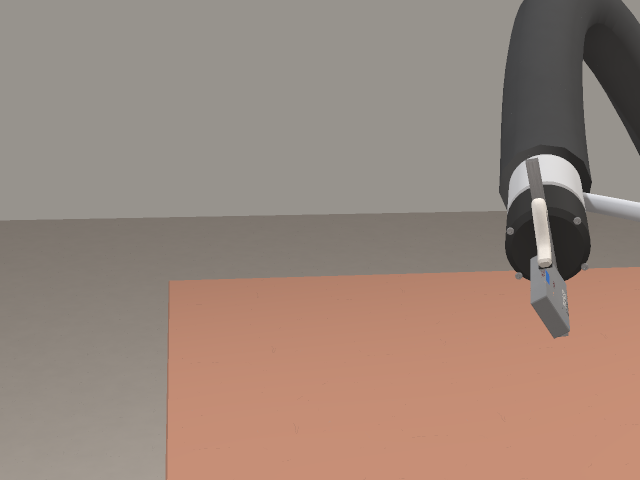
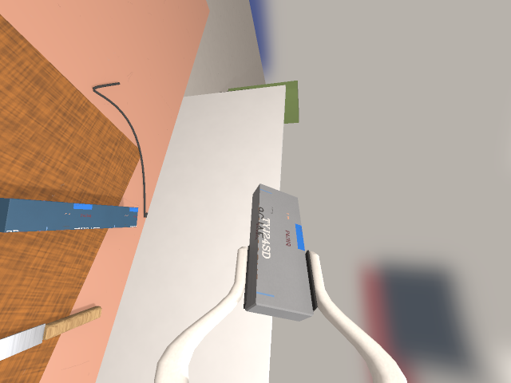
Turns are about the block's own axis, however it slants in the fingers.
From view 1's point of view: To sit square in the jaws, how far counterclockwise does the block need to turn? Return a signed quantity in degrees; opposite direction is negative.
-21
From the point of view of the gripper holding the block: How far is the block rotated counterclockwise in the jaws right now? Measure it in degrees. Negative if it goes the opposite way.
-21
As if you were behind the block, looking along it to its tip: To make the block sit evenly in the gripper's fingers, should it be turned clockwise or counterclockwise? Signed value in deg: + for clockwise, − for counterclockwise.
-21
